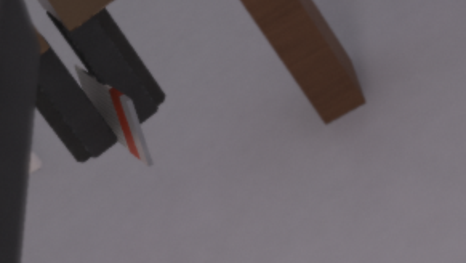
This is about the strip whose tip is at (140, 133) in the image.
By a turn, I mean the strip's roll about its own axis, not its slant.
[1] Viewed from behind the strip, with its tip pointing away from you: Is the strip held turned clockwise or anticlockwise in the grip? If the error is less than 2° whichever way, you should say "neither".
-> Anticlockwise

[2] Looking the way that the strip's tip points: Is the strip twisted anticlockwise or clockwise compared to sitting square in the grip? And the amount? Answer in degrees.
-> 15.5° anticlockwise
